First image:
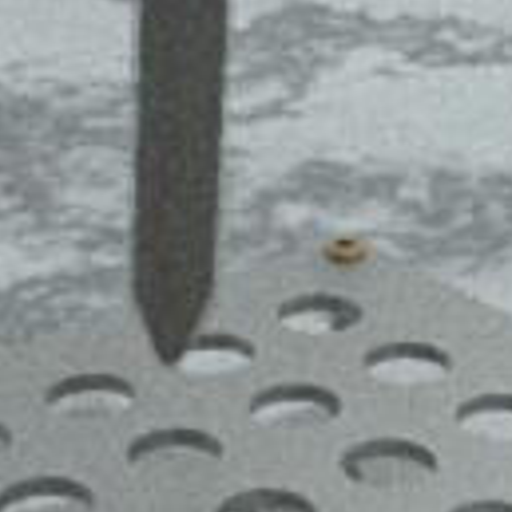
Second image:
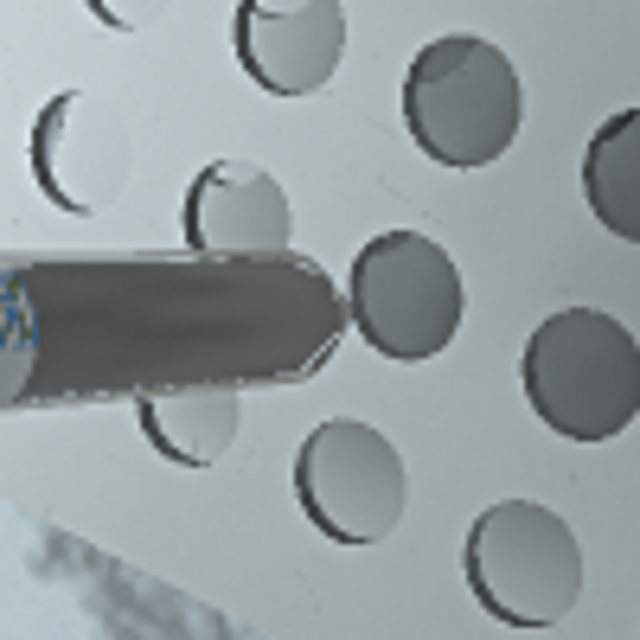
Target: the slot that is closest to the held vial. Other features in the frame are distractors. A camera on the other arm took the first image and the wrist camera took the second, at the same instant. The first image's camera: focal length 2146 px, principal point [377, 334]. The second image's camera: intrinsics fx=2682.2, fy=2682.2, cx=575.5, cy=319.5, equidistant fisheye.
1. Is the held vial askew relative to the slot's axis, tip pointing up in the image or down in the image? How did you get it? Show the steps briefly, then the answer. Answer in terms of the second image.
Tip at [339, 314]
30 mm back along its center line: [148, 324]
If it were straight, that would be at [139, 368]
The difference has a component of 40.3 px up in the image
At about 13.48 px/mm, that's 40.3 / 13.48 = 3.0 mm
Its rear end leans asin(3.0 / 30) = 6° that way, so its tip points down in the image
Answer: Down
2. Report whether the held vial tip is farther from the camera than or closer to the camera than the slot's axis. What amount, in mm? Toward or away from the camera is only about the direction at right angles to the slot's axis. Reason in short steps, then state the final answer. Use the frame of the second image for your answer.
The second image: tip at [339, 314], slot at [404, 296]
The first image: tip at [169, 365], slot at [174, 452]
Let g be the gap along the axis, d the offset away from the second image's camera, and s the offset downward in the second image
s ≈ 0.0 mm
In the second image it looks 5.7 mm out along the axis: 0.49 g + 0.87 d = 5.7
In the first image it looks 10.3 mm out along the axis: 0.86 g + 0.47 d + 0.18 s = 10.3
Solving: g = 12.1 mm, d = -0.3 mm
Answer: 0.3 mm closer
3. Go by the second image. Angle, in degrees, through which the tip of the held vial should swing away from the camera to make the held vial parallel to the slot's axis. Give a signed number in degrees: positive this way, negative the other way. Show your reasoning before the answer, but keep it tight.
Tip at [339, 314]
30 mm back along its center line: [148, 324]
If it were straight, that would be at [139, 368]
The difference has a component of 18.8 px closer to the camera
At about 10.97 px/mm, that's 18.8 / 10.97 = 1.7 mm
Its rear end leans asin(1.7 / 30) = 3° that way, so its tip points farther from the camera
Answer: -3
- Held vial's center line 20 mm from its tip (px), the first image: [175, 217]
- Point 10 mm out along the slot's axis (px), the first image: [171, 379]
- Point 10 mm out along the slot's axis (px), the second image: [348, 311]
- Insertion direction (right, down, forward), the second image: [0.42, -0.14, 0.90]
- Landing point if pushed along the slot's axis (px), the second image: [407, 295]
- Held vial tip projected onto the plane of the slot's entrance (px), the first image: [173, 453]
